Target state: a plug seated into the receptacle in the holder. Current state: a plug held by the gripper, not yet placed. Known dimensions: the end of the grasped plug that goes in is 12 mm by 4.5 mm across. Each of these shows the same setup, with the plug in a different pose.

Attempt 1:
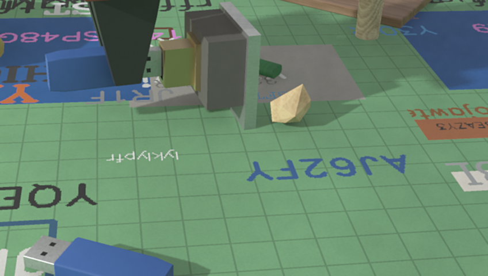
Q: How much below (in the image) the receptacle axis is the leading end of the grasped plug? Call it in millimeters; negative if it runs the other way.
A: -1.6
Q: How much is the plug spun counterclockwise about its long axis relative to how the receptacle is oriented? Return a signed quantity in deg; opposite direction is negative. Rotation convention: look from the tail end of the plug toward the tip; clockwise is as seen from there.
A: 0
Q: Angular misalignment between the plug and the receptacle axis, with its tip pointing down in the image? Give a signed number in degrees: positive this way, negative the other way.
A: 0
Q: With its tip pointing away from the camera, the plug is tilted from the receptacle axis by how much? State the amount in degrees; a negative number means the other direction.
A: 0
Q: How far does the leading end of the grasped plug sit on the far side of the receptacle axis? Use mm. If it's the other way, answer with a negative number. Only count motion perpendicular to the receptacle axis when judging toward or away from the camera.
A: -0.4
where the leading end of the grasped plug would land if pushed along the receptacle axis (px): [161, 61]
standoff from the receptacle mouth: 0.2 mm

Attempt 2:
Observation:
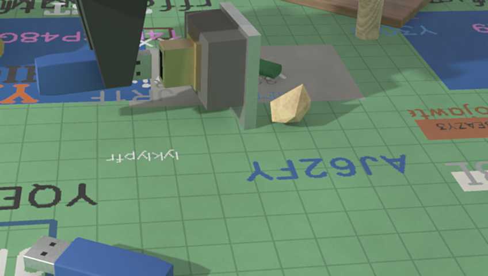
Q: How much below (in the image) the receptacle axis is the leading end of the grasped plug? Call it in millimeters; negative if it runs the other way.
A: -0.8
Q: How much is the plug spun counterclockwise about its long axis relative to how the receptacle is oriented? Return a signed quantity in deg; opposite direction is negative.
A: -6
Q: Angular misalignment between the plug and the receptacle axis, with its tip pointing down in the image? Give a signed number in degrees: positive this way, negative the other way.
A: -1
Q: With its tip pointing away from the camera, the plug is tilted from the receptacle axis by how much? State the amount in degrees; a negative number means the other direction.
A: 0
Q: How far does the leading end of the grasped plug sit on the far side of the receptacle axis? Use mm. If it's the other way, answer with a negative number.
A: 1.4
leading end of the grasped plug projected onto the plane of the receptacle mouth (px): [160, 62]
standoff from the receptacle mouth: 4.2 mm

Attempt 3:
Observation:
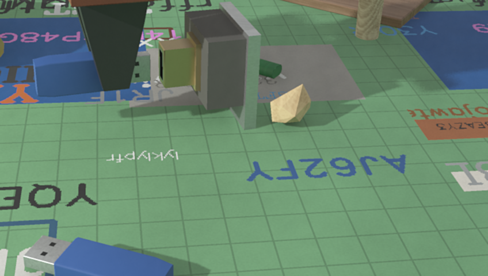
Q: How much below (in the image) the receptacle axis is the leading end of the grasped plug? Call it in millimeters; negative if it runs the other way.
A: 0.0
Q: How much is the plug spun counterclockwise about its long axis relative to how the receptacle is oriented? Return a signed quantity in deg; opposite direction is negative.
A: 0
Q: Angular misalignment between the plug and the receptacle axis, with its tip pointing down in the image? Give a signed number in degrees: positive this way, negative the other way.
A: 0
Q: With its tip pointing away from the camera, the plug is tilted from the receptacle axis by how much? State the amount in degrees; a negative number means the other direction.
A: 0
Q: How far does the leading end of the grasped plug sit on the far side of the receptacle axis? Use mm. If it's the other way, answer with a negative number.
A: 0.0
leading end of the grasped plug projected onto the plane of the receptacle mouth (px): [161, 64]
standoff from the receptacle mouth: 5.1 mm

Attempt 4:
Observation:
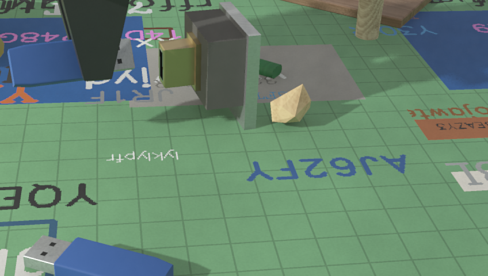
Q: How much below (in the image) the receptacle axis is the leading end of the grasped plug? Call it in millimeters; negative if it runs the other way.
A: -5.6
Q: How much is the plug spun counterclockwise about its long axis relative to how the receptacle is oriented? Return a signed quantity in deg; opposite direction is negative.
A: 33
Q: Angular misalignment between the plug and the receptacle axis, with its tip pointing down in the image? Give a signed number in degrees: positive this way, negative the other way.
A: -1
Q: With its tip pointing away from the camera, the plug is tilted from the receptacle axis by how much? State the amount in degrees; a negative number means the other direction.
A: 3
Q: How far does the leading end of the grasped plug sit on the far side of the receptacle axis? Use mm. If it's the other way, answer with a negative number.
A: -14.4
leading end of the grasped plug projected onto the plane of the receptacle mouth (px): [167, 50]
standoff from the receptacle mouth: 14.7 mm

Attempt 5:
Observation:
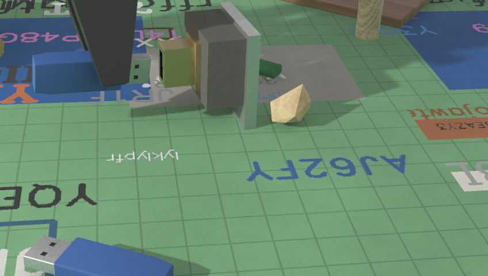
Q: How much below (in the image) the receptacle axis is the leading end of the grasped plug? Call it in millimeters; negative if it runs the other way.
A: 0.9
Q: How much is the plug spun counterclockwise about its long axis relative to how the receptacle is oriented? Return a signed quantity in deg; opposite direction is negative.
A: -9
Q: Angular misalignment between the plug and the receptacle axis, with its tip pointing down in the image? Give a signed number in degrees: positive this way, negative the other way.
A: 3
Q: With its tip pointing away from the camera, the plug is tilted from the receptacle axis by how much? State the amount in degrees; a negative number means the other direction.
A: 2
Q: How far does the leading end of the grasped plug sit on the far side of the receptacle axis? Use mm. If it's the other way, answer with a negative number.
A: -1.9
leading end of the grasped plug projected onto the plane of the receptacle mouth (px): [162, 66]
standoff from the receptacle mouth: 5.9 mm

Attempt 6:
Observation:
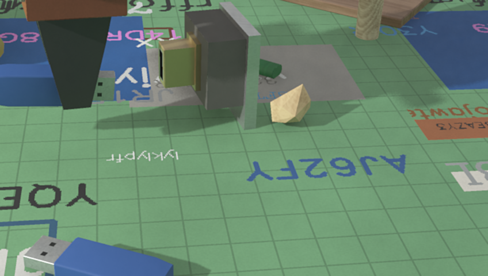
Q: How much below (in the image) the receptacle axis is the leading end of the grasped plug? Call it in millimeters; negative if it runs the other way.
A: 6.5
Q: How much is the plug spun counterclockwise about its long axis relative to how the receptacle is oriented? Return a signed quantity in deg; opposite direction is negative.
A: -13
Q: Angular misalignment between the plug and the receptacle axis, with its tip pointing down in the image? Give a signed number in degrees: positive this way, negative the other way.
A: 7
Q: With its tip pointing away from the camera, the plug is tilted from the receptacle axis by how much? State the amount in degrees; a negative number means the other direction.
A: -3
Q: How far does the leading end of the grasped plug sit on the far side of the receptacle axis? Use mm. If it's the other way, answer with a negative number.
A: -12.5
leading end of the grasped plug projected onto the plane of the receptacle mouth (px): [169, 79]
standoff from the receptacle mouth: 22.8 mm

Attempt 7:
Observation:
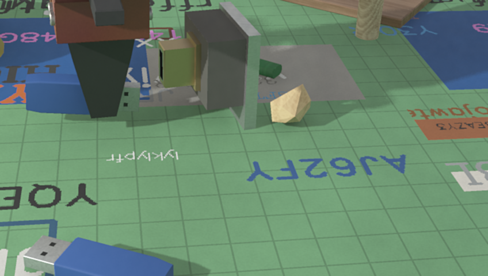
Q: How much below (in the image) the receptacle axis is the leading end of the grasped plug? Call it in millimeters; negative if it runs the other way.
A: 12.6
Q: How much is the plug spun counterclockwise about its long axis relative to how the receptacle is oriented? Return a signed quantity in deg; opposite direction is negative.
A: -4
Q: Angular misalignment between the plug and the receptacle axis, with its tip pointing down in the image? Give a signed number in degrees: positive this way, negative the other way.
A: 9
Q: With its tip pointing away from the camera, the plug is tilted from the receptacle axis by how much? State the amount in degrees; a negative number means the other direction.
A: -9
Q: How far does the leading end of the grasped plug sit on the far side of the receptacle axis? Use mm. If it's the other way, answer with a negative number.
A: 6.5
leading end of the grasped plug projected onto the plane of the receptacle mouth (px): [161, 94]
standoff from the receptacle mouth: 9.6 mm

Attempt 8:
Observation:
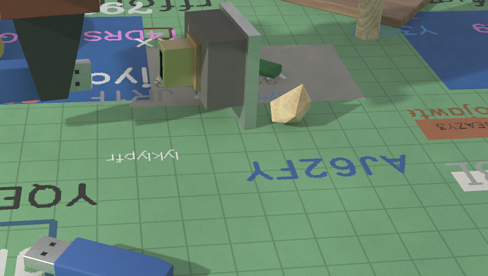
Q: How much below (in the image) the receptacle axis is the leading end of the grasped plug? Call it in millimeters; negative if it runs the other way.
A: 0.9
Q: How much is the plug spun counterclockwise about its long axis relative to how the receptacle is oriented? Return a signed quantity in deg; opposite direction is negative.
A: 0
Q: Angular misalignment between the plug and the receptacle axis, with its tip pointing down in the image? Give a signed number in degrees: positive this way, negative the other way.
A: 1
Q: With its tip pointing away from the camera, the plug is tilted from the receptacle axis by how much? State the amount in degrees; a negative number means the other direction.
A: 0
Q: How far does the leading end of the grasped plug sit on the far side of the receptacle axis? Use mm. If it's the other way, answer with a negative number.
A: -2.2
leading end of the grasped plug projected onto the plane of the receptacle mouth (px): [162, 66]
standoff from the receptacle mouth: 30.0 mm
